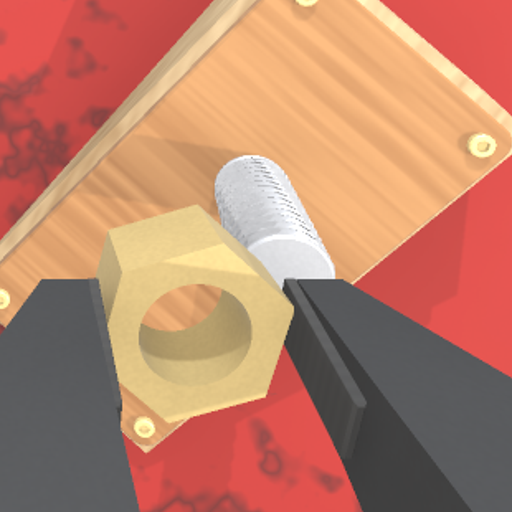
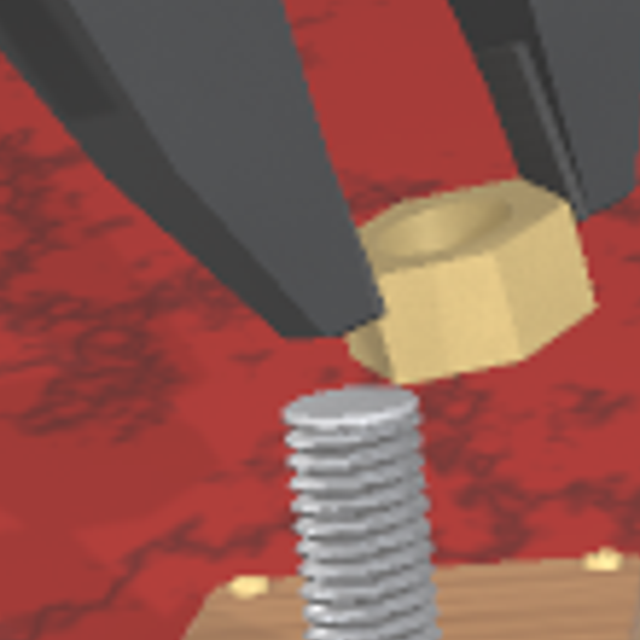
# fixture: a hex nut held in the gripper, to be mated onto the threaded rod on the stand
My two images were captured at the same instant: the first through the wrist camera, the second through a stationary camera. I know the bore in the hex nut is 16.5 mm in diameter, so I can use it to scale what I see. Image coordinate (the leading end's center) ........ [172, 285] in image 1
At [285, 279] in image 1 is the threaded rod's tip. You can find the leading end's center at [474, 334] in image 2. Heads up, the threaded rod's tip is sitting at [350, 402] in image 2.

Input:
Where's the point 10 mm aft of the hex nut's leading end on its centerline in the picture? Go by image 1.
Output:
[188, 321]
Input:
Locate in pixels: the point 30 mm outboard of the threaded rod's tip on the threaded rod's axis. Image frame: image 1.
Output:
[332, 405]
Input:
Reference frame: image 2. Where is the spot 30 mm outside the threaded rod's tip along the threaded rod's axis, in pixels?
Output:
[325, 144]
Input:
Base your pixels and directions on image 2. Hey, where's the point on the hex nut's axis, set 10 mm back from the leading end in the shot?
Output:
[452, 255]
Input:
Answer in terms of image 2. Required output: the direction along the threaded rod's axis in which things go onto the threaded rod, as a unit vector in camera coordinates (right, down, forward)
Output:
[0.07, 0.98, 0.18]
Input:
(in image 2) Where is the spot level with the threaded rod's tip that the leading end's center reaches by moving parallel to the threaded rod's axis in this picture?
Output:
[477, 368]
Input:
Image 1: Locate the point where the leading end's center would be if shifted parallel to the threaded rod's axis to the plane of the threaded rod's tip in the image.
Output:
[171, 273]
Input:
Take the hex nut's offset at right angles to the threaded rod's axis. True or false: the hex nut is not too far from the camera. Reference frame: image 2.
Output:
False
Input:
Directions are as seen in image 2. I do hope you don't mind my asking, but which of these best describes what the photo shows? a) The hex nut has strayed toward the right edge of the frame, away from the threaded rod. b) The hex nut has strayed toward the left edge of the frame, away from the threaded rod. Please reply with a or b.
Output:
a
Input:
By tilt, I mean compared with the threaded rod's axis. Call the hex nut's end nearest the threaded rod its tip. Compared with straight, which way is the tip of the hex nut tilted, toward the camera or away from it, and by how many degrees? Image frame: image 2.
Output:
Away from the camera, 6°
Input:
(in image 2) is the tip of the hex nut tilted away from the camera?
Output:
yes
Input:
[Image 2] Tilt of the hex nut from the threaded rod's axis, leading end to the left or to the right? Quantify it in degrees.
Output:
10° right
